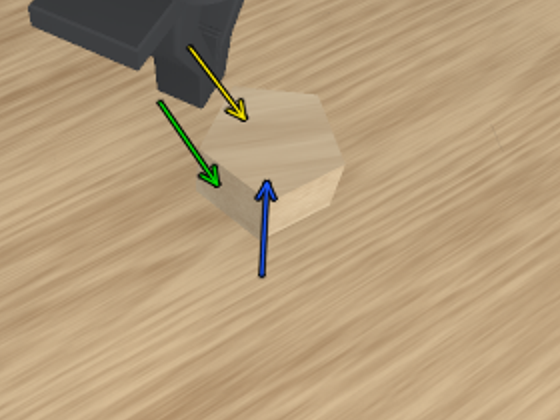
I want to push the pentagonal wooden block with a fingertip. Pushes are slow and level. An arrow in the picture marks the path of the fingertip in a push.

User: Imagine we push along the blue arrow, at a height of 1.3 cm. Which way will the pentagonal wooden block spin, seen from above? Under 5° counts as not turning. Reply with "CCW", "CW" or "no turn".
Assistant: no turn
